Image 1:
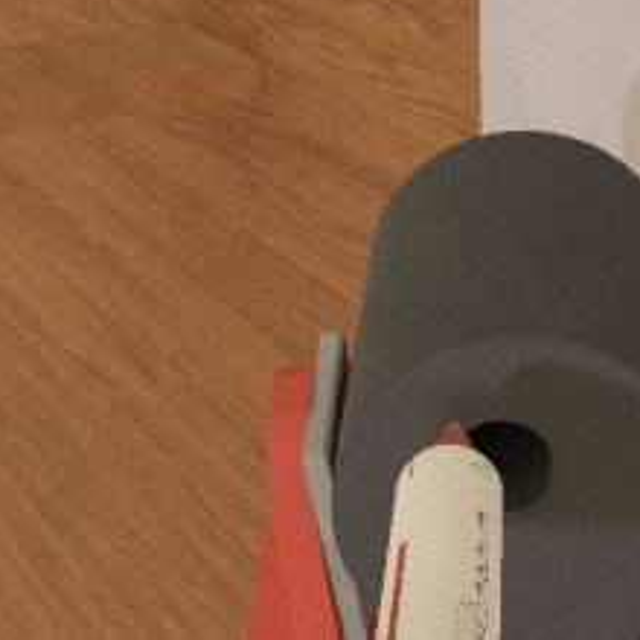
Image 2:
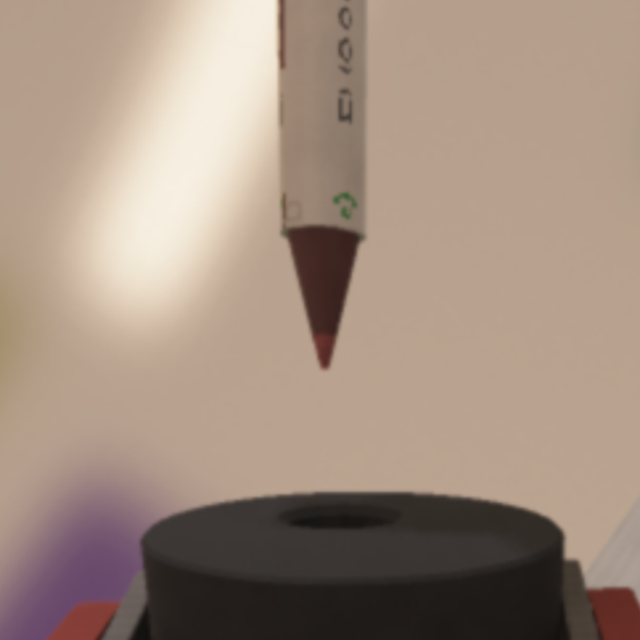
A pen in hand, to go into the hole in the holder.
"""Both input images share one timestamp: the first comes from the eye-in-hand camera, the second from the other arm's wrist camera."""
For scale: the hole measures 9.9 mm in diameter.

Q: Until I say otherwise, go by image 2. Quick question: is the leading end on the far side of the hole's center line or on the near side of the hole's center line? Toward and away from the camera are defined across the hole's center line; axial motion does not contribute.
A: Far side

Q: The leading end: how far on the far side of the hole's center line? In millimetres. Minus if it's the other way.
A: 13.2

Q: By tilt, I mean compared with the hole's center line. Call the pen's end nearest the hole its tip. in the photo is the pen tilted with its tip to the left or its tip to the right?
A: left

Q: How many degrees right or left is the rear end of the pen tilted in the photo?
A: 2° right.

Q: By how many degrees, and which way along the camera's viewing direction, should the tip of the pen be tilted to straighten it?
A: 8° away from the camera

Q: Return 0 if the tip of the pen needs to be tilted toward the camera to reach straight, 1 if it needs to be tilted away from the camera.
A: 1
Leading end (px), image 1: [454, 427]
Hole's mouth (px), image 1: [500, 472]
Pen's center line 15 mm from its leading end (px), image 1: [448, 512]
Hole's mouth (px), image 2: [341, 516]
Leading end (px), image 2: [324, 369]
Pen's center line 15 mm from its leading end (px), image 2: [323, 203]
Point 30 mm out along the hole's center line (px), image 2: [328, 138]
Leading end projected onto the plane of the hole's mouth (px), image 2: [329, 491]
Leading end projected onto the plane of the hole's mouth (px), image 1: [459, 351]

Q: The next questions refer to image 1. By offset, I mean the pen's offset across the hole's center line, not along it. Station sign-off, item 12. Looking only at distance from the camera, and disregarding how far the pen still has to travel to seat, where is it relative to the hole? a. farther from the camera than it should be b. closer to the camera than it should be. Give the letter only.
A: b

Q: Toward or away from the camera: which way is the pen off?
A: Toward the camera
